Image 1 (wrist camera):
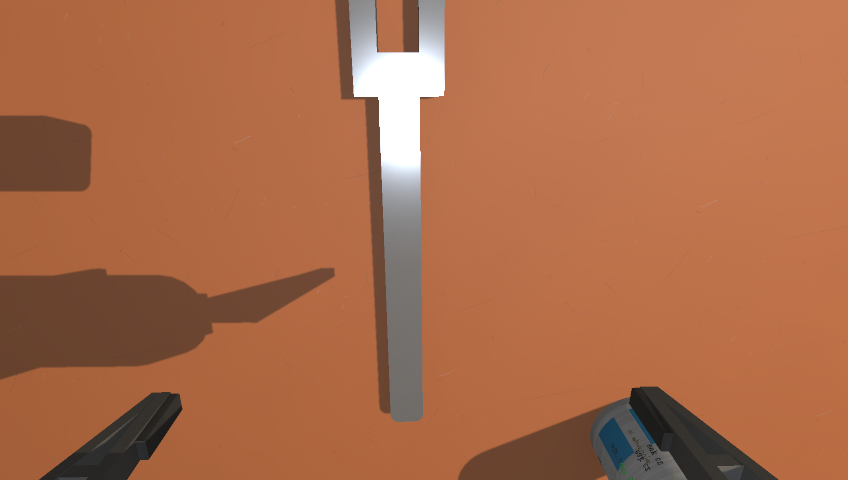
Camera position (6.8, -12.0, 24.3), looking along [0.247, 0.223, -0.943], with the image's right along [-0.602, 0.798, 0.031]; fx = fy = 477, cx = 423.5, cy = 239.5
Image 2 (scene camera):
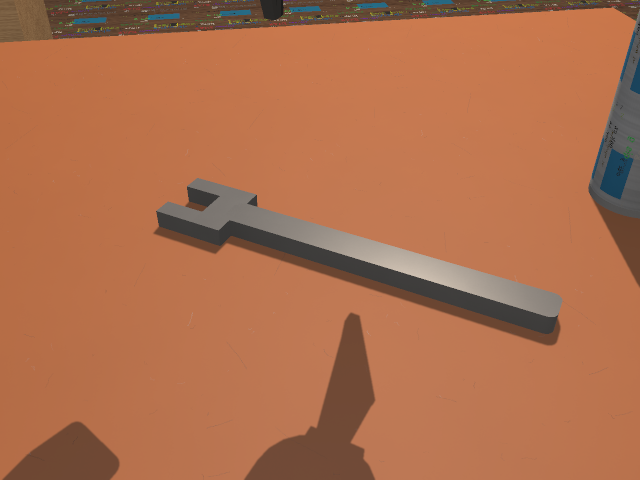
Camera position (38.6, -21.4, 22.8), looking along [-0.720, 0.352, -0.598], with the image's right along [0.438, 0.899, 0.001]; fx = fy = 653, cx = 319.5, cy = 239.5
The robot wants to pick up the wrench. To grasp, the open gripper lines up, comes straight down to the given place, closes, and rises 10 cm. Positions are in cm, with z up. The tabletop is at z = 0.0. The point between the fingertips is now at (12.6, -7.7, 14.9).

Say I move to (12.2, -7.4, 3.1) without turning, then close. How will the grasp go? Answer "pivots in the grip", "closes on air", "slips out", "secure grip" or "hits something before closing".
closes on air
